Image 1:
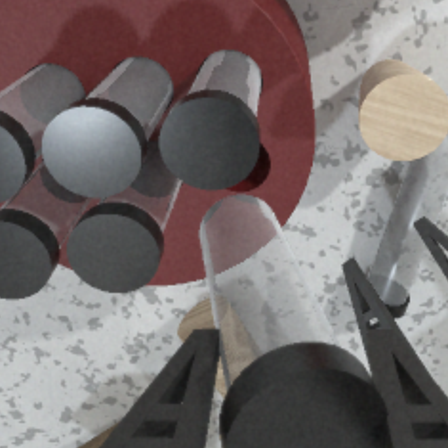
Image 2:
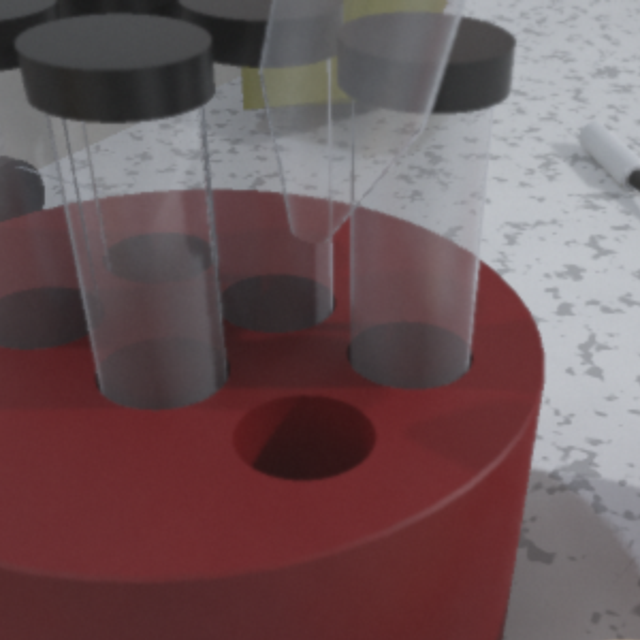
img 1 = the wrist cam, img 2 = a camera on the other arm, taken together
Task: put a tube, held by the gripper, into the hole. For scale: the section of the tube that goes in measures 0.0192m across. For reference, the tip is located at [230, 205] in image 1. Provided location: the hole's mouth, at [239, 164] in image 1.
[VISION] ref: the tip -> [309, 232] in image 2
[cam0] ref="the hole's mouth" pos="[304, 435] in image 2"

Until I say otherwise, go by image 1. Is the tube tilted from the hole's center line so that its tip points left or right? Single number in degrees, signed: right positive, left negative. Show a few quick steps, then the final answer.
Tip at [230, 205]
50 mm back along its center line: [262, 303]
If it were straight, that would be at [205, 335]
The difference has a component of 50.3 px right
At about 5.22 px/mm, that's 50.3 / 5.22 = 9.6 mm
Its back end leans asin(9.6 / 50) = 11° that way, so its tip points left
Answer: -11

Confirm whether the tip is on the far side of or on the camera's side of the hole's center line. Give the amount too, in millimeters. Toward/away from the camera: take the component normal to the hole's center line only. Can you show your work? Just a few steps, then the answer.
Image 1: tip at [230, 205], hole at [239, 164]
Image 2: tip at [309, 232], hole at [304, 435]
Let g be the gap along the axis, d the offset away from image 1's camera, and s the offset to the right in image 1
s ≈ -0.3 mm
In image 1 it looks 11.3 mm out along the axis: 0.44 g + 0.9 d = 11.3
In image 2 it looks 24.9 mm out along the axis: 0.8 g - 0.34 d - 0.49 s = 24.9
Solving: g = 30.0 mm, d = -2.1 mm
Answer: camera's side, 2.1 mm

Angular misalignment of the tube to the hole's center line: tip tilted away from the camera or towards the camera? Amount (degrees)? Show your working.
Tip at [230, 205]
50 mm back along its center line: [262, 303]
If it were straight, that would be at [205, 335]
The difference has a component of 35.0 px towards the camera
At about 4.25 px/mm, that's 35.0 / 4.25 = 8.2 mm
Its back end leans asin(8.2 / 50) = 9° that way, so its tip points away from the camera
Answer: away, 9°

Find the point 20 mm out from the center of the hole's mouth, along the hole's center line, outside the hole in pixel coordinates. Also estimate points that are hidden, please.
[233, 194]

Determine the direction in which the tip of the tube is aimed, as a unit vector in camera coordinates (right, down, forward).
[-0.21, -0.23, 0.95]

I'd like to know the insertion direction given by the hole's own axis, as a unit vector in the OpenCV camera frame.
[0.01, -0.35, 0.93]

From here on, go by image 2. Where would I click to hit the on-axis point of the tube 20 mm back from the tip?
[351, 71]

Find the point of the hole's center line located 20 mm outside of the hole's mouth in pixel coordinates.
[300, 310]

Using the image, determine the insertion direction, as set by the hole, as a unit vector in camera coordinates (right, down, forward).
[-0.04, 0.75, 0.66]

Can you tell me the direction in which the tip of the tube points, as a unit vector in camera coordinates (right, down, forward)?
[-0.29, 0.69, 0.66]

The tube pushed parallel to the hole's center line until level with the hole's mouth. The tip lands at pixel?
[314, 429]

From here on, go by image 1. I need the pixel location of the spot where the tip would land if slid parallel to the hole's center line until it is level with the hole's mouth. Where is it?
[239, 158]

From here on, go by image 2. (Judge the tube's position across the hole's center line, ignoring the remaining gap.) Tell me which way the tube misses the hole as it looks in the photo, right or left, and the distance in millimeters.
Right, 1.5 millimeters

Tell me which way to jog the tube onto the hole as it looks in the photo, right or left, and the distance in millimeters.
Left, 1.5 millimeters
